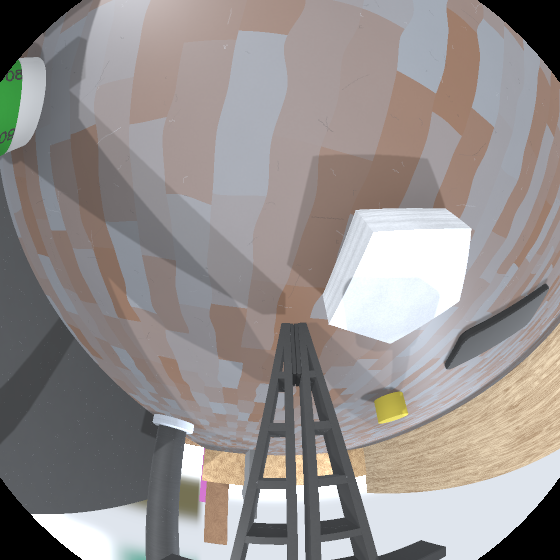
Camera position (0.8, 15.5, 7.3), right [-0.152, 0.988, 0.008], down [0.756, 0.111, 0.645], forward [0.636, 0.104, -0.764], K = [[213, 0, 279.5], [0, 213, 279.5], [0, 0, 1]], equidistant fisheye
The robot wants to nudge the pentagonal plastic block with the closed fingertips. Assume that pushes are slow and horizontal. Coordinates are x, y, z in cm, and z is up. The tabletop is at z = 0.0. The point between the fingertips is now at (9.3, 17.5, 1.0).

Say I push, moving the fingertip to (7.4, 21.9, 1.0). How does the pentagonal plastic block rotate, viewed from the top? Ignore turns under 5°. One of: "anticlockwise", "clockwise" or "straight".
anticlockwise

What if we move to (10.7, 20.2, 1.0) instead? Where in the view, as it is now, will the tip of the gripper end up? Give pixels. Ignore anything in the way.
(333, 348)

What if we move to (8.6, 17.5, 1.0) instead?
(295, 324)

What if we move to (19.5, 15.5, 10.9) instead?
(241, 504)

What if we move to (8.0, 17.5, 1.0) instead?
(299, 315)
